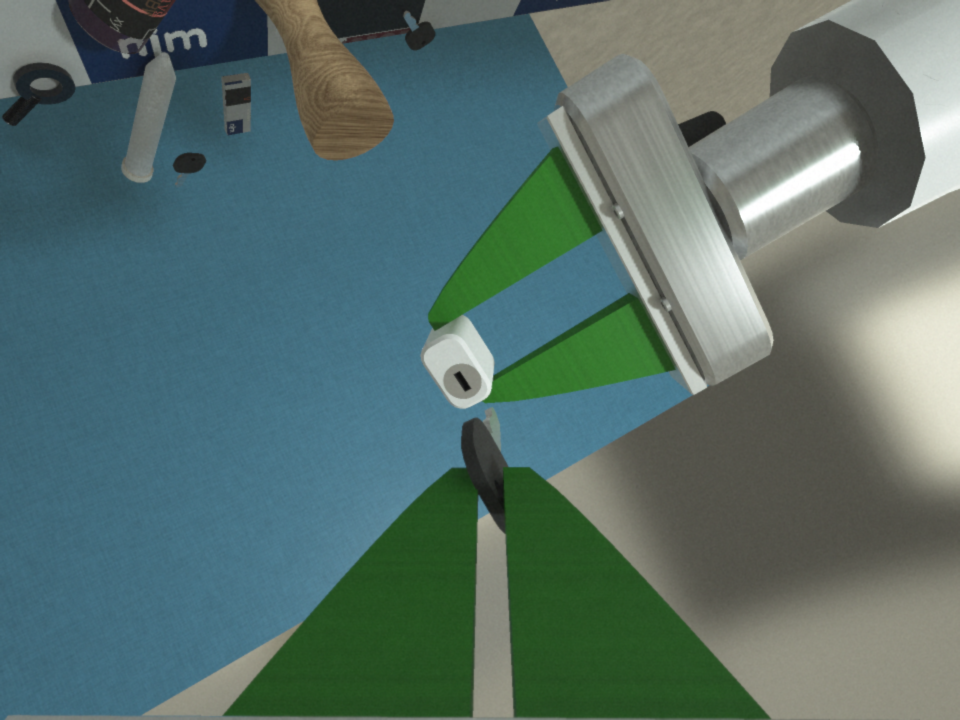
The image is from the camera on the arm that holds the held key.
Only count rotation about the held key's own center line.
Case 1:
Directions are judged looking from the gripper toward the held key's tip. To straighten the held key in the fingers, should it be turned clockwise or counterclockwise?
Clockwise

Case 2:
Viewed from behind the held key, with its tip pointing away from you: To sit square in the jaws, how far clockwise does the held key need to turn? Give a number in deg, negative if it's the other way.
26.2
